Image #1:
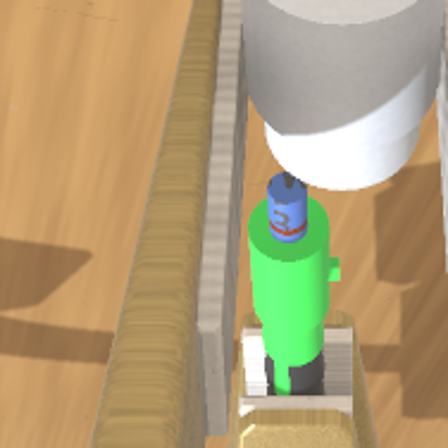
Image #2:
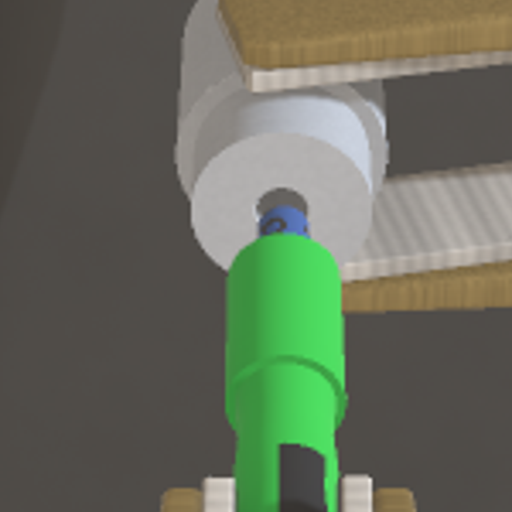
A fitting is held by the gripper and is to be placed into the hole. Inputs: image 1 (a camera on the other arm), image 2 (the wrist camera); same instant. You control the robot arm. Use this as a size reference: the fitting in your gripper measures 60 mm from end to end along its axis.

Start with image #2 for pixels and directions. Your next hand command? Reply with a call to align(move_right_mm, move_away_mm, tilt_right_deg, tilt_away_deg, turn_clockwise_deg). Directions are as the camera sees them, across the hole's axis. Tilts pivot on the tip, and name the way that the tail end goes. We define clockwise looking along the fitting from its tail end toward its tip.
align(-0.1, 5.7, 0, 0, 0)
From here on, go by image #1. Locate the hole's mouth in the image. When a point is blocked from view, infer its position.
[342, 123]
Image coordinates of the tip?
[287, 187]
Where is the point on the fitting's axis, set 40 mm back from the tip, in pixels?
[294, 368]
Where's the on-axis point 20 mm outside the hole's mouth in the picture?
[342, 229]
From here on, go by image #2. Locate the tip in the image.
[283, 227]
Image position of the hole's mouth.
[281, 210]
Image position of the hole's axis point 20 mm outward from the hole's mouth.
[281, 349]
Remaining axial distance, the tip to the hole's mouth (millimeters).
11.4 mm
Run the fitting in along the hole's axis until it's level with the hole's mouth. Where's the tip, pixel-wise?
[283, 152]
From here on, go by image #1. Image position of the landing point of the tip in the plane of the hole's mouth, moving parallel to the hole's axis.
[284, 125]
